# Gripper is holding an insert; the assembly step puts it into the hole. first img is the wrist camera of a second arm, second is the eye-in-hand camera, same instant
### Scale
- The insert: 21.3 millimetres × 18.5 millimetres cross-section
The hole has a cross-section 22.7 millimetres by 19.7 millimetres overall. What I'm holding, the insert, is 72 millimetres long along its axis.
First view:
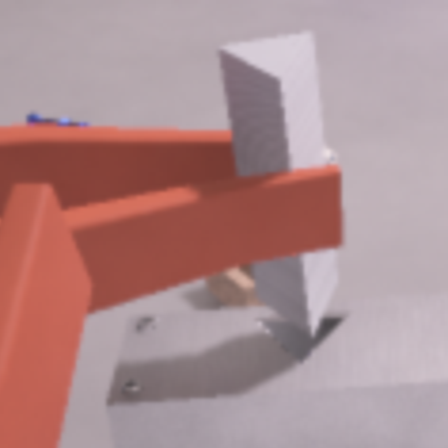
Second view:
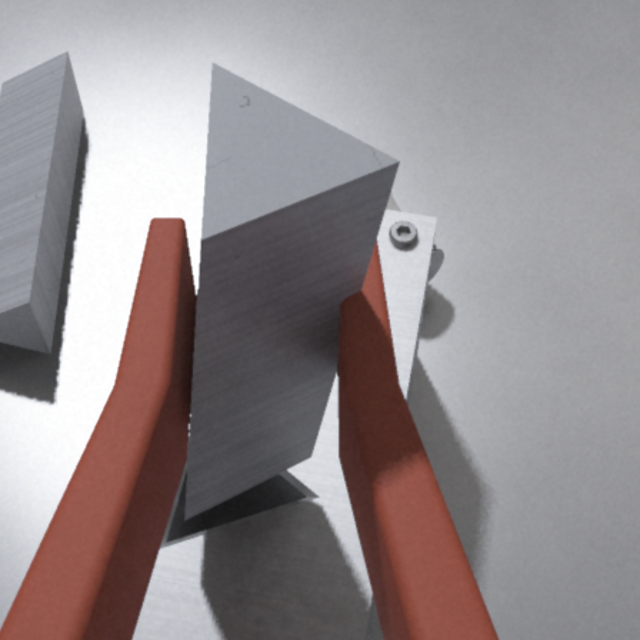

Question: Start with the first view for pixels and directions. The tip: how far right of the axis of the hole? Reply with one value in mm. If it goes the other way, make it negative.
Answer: 0.7
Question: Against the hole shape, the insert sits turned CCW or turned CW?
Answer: CCW
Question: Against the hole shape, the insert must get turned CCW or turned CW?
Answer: CW
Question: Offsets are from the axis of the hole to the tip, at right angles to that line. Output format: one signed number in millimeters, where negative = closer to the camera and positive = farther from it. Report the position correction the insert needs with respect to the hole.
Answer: 1.3
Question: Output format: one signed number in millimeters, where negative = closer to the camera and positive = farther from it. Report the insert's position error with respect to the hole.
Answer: -1.3
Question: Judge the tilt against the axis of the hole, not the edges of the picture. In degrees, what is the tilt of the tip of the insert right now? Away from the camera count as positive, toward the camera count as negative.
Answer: +7°
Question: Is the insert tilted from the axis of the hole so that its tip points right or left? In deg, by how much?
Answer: Right, 1°
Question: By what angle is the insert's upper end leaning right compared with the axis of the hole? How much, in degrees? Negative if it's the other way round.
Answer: -1
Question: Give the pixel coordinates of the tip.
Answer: (302, 305)
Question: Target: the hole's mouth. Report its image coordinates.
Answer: (302, 330)
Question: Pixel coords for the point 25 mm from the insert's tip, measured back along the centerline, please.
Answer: (292, 227)
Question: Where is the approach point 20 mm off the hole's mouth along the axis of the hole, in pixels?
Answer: (295, 264)
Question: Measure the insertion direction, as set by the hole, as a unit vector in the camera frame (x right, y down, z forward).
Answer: [0.02, 0.86, 0.51]
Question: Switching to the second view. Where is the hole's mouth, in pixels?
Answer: (225, 479)
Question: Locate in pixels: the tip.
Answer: (230, 453)
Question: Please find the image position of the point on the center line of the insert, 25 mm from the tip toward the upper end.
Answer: (240, 378)
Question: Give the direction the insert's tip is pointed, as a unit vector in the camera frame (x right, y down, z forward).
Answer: [-0.13, 0.53, 0.84]
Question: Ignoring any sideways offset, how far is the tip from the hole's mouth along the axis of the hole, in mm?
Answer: 8.4 mm
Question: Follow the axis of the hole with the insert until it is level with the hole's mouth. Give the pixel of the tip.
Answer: (234, 476)
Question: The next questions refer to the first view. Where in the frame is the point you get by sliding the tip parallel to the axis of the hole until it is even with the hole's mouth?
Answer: (305, 333)
